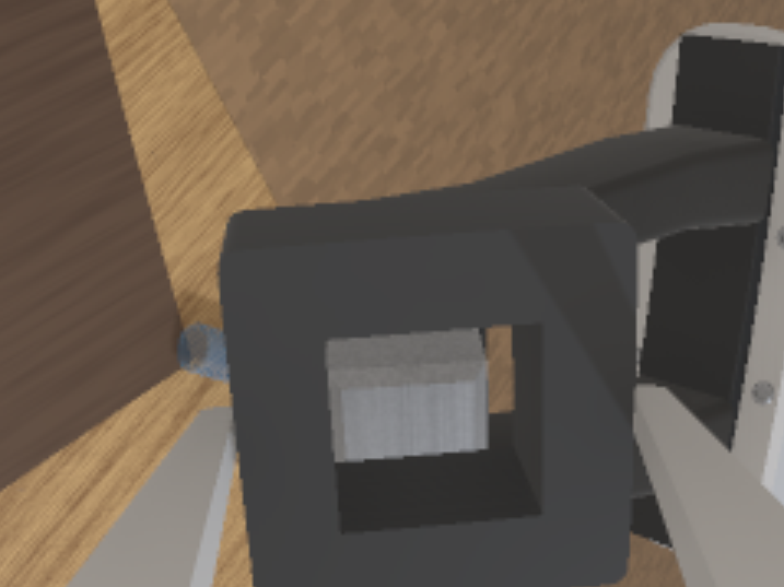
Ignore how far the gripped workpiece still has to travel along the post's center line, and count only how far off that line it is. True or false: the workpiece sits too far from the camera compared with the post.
False
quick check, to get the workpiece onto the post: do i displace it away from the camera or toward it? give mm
away from the camera, 15.8 mm
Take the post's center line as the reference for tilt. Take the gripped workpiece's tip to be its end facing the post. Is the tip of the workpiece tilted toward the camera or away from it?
away
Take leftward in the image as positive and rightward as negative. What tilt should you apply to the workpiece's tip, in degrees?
-3°
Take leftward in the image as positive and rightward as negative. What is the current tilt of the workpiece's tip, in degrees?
3°
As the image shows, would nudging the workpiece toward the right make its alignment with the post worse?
Yes
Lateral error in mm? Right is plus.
2.4 mm
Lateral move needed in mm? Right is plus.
-2.4 mm
